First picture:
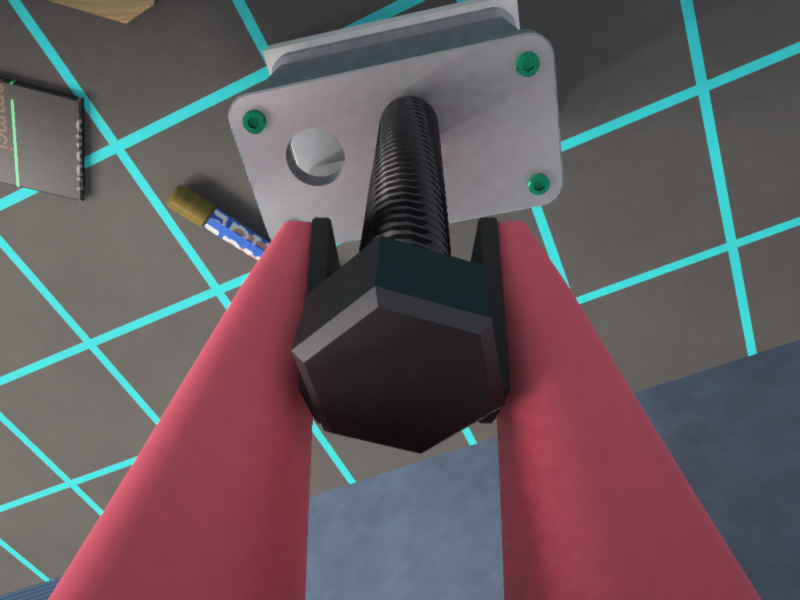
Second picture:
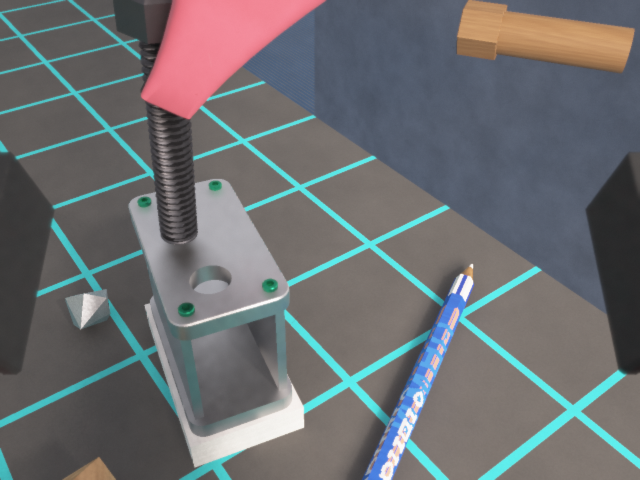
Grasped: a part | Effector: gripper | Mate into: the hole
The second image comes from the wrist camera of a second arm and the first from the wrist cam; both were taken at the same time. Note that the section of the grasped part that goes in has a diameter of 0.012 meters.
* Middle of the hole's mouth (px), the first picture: x=315, y=157
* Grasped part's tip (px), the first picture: x=408, y=123
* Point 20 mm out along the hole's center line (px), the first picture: x=301, y=191
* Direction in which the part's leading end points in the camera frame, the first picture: [0.01, -0.56, 0.83]
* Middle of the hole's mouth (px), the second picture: x=210, y=279
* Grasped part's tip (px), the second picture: x=179, y=234
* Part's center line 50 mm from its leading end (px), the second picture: x=166, y=88
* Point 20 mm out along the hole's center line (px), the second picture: x=203, y=226
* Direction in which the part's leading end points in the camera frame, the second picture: [-0.07, 0.77, 0.64]
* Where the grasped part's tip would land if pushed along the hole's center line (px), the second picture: x=180, y=241
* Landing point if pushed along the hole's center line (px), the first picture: x=408, y=120
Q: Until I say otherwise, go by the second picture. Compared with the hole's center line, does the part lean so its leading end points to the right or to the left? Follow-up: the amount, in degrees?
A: Left, 3.4°
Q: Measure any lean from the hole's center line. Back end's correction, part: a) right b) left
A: b
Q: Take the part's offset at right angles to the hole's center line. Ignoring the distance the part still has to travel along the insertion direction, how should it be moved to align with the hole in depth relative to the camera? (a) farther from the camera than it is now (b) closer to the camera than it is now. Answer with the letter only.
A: b
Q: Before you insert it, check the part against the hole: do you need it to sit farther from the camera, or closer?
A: Closer
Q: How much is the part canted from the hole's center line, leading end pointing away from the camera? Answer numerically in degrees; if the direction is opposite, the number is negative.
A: 1.0
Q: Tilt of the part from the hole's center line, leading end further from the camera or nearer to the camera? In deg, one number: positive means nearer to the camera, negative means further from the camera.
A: -1.0
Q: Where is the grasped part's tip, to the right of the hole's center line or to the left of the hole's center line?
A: Left
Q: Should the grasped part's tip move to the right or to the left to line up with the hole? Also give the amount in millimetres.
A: Right, 7.3 mm
